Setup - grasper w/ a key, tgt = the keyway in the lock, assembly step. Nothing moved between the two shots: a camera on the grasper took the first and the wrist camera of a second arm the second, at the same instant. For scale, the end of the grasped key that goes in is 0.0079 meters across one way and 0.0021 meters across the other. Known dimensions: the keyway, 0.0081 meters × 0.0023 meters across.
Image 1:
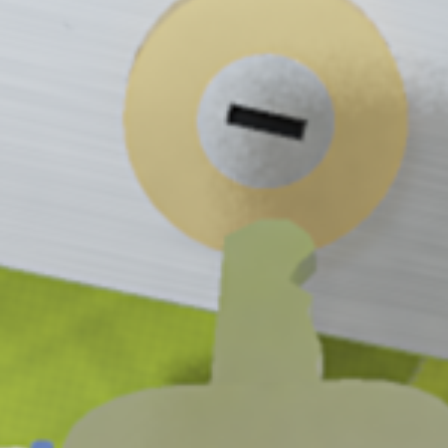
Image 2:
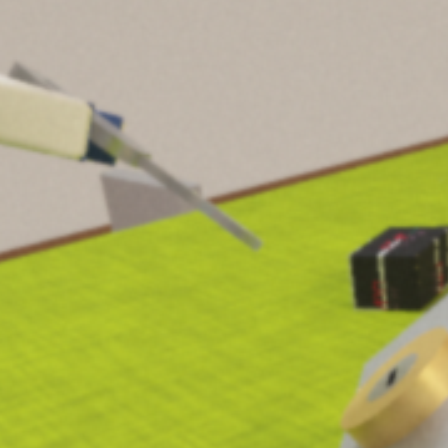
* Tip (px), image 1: (273, 230)
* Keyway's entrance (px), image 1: (266, 122)
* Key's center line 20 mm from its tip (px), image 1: (269, 349)
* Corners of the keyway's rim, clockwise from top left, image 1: (229, 102), (307, 120), (302, 141), (224, 123)
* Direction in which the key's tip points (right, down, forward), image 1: [-0.02, -0.45, 0.90]
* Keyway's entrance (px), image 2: (392, 377)
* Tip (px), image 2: (260, 247)
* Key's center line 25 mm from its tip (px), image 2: (153, 168)
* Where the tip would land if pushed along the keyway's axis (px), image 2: (387, 380)
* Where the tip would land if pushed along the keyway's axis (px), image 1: (262, 132)
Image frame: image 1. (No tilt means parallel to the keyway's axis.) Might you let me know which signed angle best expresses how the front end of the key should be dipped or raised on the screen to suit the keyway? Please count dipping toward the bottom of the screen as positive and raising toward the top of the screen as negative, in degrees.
+10°
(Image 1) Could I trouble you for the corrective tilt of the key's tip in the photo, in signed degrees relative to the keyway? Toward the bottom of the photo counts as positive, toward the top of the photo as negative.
+10°
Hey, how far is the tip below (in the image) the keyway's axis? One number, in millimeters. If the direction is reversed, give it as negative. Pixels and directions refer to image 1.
1
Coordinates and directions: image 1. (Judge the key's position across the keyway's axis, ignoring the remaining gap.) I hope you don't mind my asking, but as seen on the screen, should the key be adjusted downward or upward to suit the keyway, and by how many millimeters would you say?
Upward, 1 mm
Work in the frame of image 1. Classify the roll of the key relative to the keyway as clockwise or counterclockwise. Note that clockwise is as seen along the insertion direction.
Counterclockwise
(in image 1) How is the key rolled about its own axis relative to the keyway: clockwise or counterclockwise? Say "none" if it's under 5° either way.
Counterclockwise
